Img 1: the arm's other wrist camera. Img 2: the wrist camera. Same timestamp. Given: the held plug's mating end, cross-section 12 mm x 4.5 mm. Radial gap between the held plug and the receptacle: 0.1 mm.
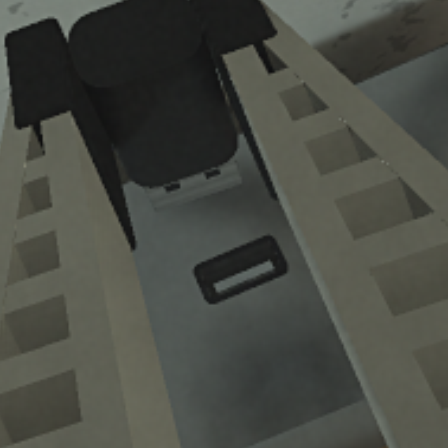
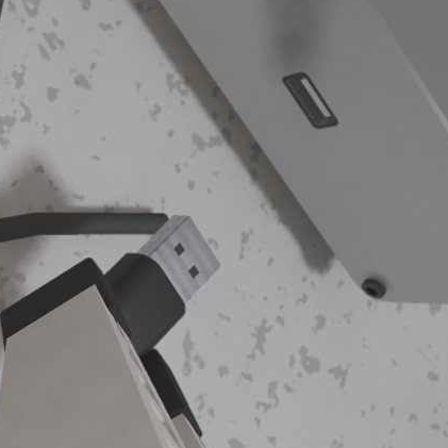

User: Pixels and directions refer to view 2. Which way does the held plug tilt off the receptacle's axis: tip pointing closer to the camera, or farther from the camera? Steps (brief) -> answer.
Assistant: If it were straight, the held plug would be seen about 59° from end-on
It's seen about 62° from end-on
Its rear end leans 62 - 59 = 3° farther from the camera, so its tip points closer to the camera
Final answer: closer
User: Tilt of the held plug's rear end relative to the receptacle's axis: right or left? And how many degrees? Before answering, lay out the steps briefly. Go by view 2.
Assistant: Tip at (197, 239)
20 mm back along its center line: (127, 311)
If it were straight, that would be at (134, 314)
The difference has a component of 6.9 px left
At about 5.9 px/mm, that's 6.9 / 5.9 = 1.2 mm
Its rear end leans asin(1.2 / 20) = 3° that way, so its tip points right
Final answer: 3° left
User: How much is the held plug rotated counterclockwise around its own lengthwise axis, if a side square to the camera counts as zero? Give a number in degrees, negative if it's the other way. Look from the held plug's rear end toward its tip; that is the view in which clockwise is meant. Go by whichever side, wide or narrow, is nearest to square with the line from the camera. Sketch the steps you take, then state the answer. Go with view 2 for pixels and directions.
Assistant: Across its tip, its midline runs from (181, 214) to (213, 264)
Square to the camera, that would run from (172, 217) to (222, 262)
So it's rolled about 31° clockwise
Final answer: -31
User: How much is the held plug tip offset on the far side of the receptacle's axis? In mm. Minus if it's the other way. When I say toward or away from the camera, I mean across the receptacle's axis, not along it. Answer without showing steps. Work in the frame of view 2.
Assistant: -0.3
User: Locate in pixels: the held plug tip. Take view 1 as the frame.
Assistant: (194, 182)
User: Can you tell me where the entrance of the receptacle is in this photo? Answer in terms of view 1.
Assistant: (240, 269)
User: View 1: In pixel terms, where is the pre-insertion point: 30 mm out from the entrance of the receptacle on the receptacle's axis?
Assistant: (211, 208)
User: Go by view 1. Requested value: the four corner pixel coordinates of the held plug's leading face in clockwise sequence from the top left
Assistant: (145, 182), (231, 152), (244, 183), (155, 213)
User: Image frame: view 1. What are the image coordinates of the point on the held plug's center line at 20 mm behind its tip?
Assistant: (165, 114)
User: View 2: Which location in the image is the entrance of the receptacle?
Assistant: (310, 101)
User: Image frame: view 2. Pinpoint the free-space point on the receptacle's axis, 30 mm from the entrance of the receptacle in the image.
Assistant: (232, 192)
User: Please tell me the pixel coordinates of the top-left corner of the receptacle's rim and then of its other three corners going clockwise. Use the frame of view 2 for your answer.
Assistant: (285, 80), (303, 75), (335, 122), (316, 125)
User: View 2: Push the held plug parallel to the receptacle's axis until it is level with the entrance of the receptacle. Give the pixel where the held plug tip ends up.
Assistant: (314, 102)
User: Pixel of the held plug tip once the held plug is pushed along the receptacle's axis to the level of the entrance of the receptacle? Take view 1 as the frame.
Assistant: (239, 274)
